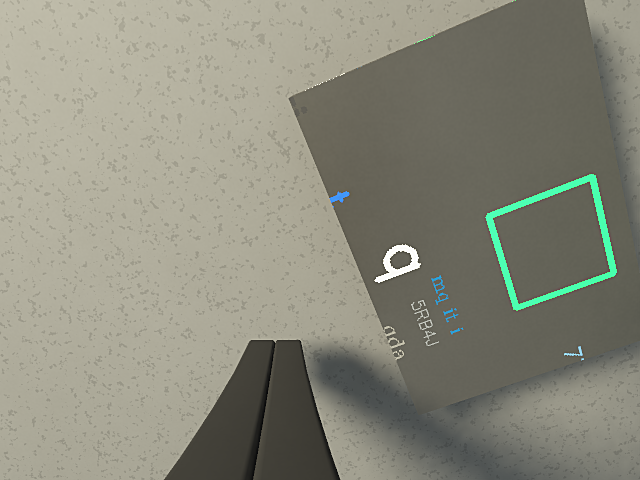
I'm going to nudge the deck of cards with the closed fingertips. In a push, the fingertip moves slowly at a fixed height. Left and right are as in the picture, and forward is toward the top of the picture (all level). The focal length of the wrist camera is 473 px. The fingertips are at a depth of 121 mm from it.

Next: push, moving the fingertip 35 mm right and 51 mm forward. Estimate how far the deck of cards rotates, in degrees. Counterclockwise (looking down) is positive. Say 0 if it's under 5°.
-32

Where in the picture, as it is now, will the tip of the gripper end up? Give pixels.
[426, 156]

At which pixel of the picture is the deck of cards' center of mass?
[474, 217]

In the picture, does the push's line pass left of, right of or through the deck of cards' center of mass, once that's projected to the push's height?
Left of it
